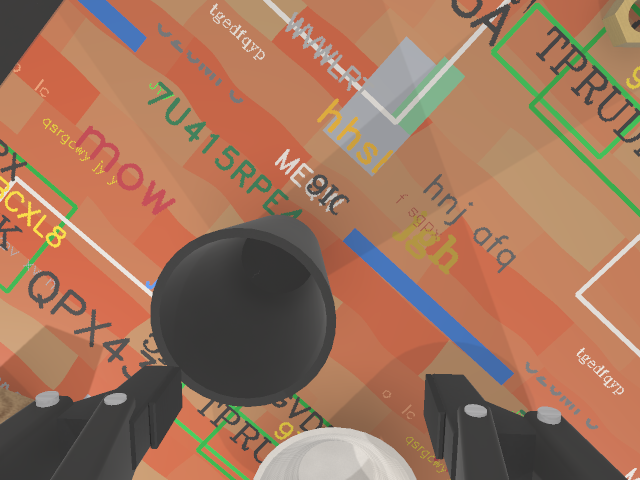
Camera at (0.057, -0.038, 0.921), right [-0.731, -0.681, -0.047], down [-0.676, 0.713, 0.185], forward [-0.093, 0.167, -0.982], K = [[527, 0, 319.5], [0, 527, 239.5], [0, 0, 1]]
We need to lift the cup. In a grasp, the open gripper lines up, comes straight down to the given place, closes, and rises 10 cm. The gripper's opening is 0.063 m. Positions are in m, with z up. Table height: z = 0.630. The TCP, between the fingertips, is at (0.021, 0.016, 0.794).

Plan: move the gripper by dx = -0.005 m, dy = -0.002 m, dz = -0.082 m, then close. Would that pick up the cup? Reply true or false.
true

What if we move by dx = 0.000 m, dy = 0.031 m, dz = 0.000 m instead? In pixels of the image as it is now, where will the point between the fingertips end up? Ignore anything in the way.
(225, 466)

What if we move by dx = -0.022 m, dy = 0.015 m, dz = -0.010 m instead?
(324, 460)

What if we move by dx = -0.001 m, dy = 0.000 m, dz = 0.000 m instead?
(303, 391)

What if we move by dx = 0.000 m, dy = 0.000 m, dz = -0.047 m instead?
(313, 327)

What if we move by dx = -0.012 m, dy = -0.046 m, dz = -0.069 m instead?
(422, 244)

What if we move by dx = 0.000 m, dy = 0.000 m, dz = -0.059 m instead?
(314, 315)

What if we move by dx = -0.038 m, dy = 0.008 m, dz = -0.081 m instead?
(370, 372)
